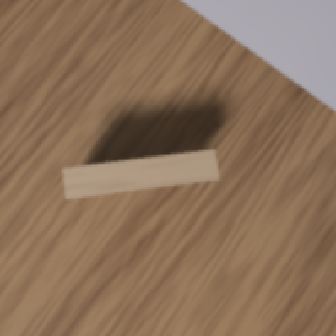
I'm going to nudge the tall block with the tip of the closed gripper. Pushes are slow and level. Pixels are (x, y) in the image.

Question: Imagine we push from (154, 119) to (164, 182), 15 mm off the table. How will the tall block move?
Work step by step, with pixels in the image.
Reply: In the image, it goes mostly down.
The center of mass is at (135, 177).
The push's line passes right of the center of mass.
Pushing down, right of the center of mass, turns it clockwise.
Answer: It slides, and turns clockwise by about 20° (seen from above).
